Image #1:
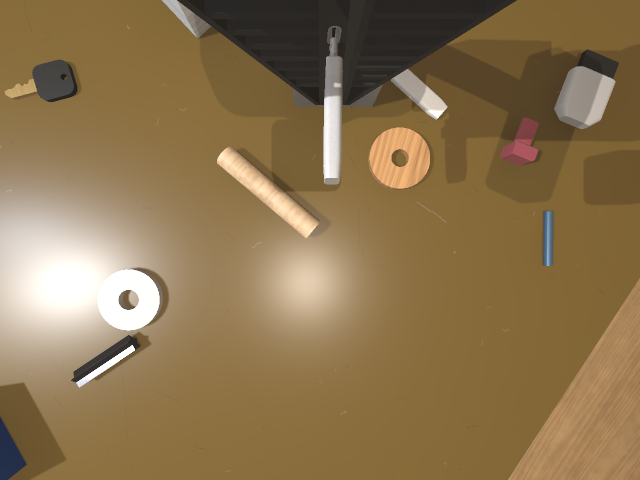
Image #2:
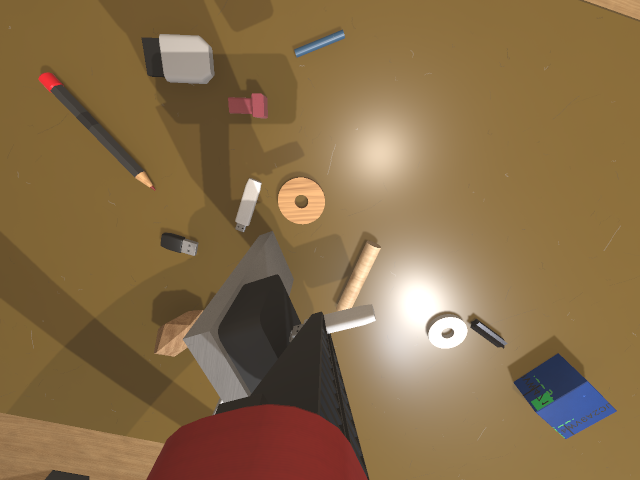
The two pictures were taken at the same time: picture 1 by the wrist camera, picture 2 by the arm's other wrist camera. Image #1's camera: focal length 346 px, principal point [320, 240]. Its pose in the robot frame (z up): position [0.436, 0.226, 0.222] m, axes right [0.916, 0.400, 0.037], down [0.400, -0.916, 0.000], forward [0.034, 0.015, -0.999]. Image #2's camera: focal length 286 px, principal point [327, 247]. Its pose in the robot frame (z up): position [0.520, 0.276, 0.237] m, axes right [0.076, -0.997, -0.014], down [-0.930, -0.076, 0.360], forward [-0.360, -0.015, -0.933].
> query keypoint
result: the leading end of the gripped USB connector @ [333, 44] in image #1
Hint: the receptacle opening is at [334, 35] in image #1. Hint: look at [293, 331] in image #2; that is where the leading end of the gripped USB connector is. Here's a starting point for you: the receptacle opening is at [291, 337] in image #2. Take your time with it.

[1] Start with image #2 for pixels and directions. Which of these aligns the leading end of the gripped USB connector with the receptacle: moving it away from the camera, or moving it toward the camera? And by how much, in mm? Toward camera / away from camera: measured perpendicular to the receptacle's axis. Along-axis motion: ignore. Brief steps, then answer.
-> Image #2: tip at [293, 331], receptacle at [291, 337]
Image #1: tip at [333, 44], receptacle at [334, 35]
Let g be the gap along the axis, d the offset away from image #2's camera, and s the offset downward in image #2
s ≈ -2.7 mm
In image #2 it looks 1.5 mm out along the axis: 0.94 g + 0.33 d = 1.5
In image #1 it looks -0.2 mm across the axis (right is positive): -0.63 d - 0.78 s = -0.2
Solving: g = 0.3 mm, d = 3.7 mm
=> Toward, 3.7 mm

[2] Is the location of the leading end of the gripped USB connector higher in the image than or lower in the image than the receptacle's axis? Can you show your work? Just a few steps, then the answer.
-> Tip at [293, 331], receptacle at [291, 337]
Gap along the axis ≈ 0.3 mm
Pushed straight in, it lands at [292, 332]
Its miss has a component of 5.0 px up in the image
Scale that way ≈ 1.89 px/mm
Offset = 5.0 / 1.89 = 2.6 mm
=> Higher

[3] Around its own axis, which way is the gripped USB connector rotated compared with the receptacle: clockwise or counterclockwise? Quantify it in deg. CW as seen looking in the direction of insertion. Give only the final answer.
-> Counterclockwise, 2°

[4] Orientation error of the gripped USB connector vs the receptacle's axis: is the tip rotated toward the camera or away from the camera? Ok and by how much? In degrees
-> Away, 1°

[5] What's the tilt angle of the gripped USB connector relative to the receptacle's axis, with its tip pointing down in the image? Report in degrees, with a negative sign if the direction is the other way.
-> -2

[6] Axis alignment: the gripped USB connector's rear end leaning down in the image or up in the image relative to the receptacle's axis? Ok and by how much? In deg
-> Down, 2°
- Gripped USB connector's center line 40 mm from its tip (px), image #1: [332, 163]
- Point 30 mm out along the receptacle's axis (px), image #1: [334, 129]
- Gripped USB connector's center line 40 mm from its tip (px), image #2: [363, 314]
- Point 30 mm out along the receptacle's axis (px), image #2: [344, 322]
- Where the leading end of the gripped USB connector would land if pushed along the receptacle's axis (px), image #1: [333, 43]

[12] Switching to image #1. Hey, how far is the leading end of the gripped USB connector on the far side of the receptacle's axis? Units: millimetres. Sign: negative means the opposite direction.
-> 4.4

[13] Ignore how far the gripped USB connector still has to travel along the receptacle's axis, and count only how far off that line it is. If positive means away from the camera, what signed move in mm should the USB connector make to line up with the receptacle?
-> -4.4 mm

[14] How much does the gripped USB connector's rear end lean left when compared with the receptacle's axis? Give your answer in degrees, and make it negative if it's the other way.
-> 1
